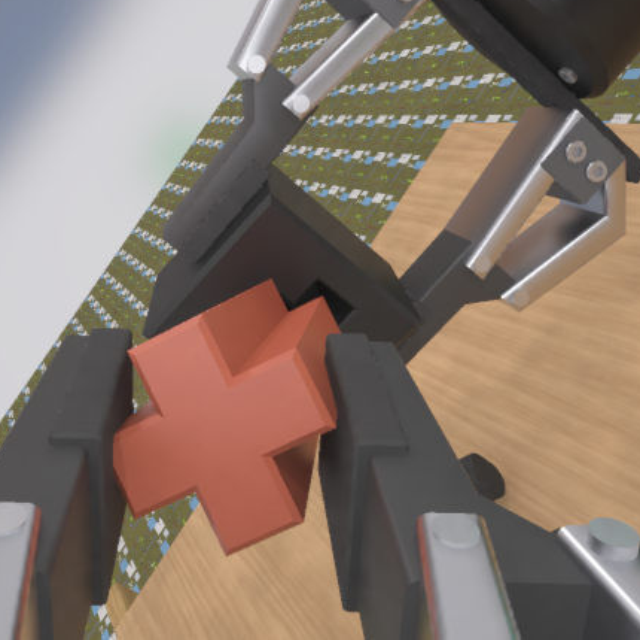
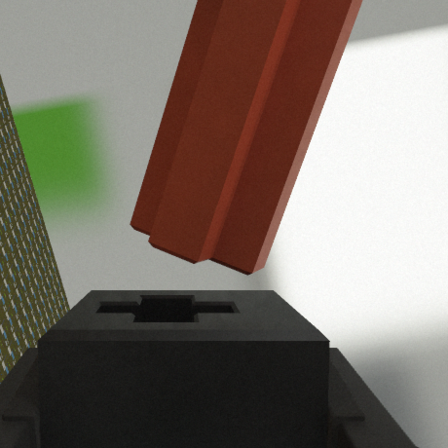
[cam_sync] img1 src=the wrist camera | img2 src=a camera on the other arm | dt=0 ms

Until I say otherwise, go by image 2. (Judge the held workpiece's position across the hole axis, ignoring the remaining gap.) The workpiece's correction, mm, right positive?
-6.8 mm
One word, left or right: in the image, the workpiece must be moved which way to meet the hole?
left
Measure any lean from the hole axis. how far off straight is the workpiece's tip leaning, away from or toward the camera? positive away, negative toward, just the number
+8°
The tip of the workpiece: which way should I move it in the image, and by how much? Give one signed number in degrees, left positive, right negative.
-18°
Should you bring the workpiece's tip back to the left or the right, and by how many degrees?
The right, 18°
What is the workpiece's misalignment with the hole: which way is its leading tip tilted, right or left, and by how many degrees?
Left, 18 degrees
